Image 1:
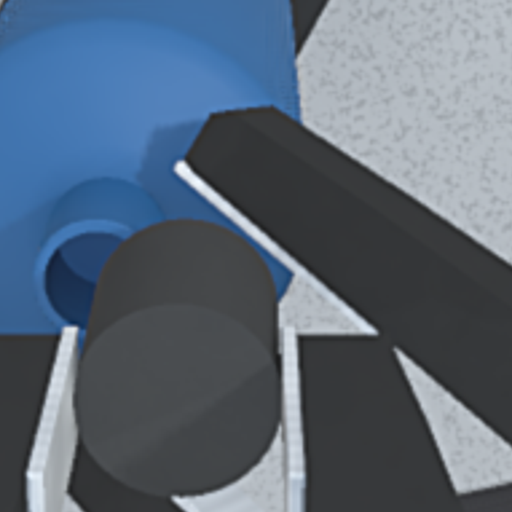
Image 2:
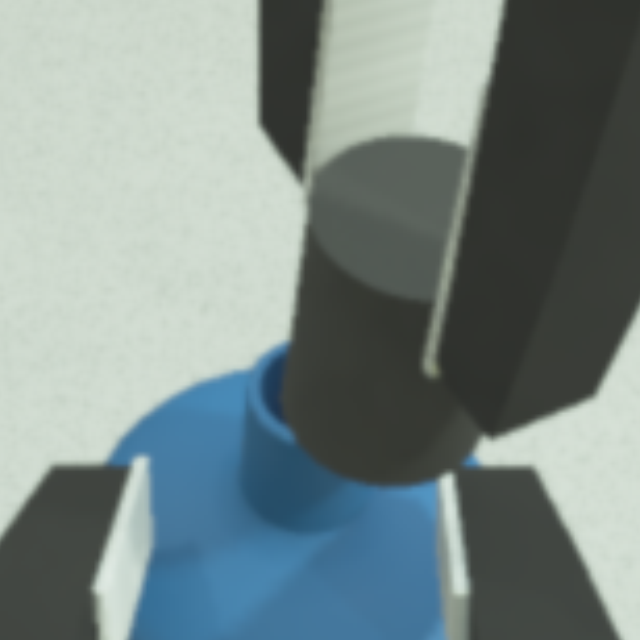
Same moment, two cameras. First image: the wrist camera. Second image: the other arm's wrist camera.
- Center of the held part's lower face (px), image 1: (186, 304)

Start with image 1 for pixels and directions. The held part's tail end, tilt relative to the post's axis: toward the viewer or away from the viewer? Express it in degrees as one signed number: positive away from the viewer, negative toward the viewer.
-1
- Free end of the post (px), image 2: (318, 389)
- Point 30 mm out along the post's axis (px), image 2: (353, 128)

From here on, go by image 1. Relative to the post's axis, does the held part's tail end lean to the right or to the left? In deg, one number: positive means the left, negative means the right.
0
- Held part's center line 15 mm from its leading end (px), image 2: (411, 277)
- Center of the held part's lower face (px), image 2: (383, 406)

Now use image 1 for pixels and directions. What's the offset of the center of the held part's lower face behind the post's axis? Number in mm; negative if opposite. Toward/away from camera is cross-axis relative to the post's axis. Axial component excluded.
-2.0

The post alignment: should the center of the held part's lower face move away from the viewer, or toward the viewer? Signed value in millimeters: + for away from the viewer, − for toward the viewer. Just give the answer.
2.0
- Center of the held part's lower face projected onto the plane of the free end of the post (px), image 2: (373, 460)

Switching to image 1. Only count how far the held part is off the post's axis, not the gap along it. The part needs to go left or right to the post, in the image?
Left

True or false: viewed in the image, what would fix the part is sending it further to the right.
False
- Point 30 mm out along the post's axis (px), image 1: (66, 421)
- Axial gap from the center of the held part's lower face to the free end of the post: 7.2 mm
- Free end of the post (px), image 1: (97, 282)
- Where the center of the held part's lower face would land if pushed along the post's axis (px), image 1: (188, 276)
